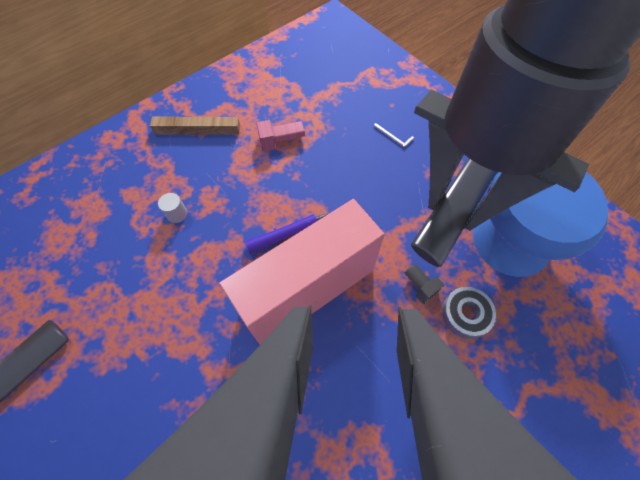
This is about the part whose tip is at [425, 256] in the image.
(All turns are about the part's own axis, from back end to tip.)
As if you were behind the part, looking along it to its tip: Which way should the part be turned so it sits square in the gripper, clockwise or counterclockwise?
clockwise
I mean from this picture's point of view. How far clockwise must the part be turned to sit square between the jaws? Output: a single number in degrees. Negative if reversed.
-14
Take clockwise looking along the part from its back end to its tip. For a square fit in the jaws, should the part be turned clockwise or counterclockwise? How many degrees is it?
clockwise, 14 degrees
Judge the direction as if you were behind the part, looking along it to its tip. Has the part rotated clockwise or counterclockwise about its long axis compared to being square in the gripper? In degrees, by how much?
counterclockwise, 14 degrees
